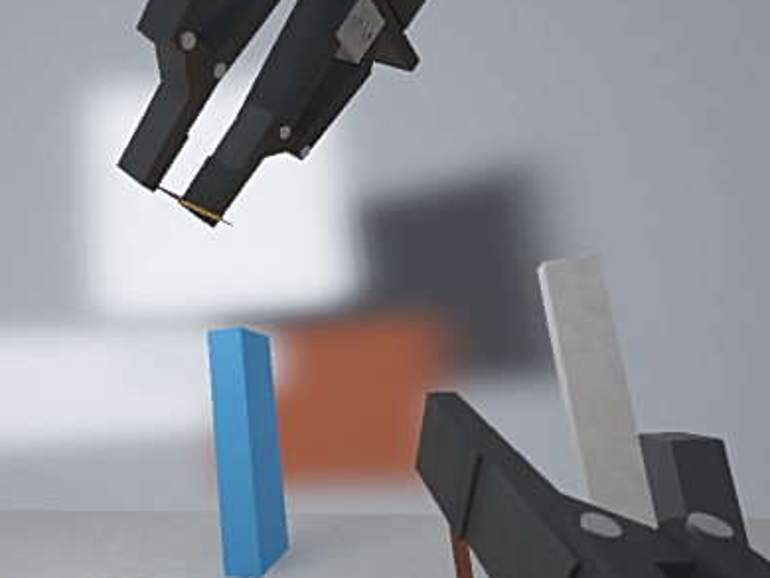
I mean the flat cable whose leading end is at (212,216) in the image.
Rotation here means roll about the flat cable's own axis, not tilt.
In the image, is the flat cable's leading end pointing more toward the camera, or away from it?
Toward
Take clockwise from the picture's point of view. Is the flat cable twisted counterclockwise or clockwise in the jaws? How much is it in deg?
Counterclockwise, 5°
